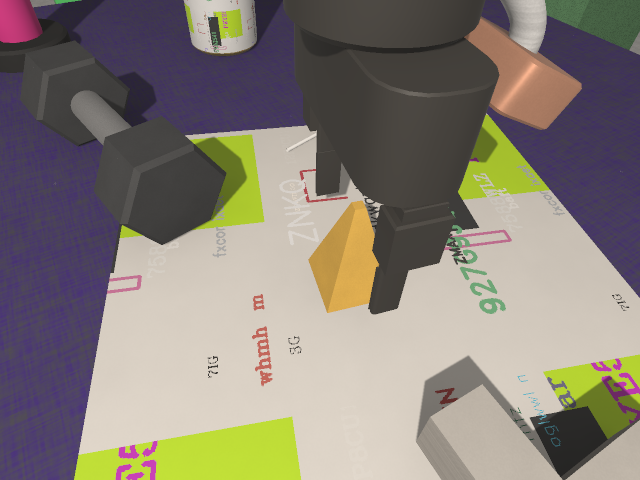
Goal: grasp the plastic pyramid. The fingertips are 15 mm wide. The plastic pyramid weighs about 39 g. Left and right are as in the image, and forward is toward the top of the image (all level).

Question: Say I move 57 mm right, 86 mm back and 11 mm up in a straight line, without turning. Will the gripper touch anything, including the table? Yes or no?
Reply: Yes
